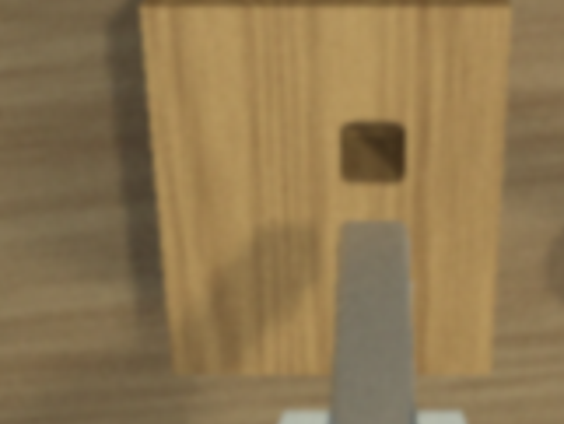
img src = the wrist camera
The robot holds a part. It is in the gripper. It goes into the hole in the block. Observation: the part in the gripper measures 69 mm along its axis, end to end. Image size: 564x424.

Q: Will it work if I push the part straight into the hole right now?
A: Yes. It's lined up and straight, so guide it straight in.

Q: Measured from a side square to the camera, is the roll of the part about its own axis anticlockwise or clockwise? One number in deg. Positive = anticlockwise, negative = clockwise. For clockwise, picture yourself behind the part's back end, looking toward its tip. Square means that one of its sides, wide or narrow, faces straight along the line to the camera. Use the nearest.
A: 0.0

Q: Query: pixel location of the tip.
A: [373, 252]

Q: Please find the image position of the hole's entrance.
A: [372, 153]

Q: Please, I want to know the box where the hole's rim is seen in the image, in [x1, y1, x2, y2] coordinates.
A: [338, 121, 406, 184]

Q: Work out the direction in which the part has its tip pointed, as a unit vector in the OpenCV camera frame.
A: [0.00, -0.56, 0.83]

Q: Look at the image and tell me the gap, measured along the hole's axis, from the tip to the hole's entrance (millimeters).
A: 36 mm

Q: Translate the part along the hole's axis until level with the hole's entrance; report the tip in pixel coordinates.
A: [372, 153]

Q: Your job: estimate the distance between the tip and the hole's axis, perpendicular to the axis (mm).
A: 0 mm
